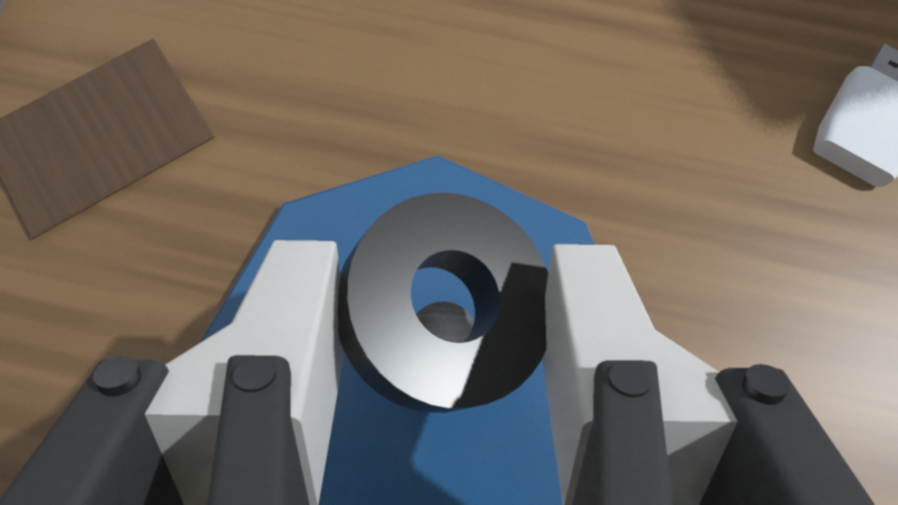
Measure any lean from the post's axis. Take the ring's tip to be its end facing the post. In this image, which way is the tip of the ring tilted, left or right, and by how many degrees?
Left, 19 degrees
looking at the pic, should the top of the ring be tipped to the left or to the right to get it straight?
left
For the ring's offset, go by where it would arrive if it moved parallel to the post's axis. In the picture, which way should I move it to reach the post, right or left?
right
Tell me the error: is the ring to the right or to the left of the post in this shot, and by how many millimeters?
To the left, 1 millimeter
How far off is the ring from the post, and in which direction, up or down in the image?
1 mm up
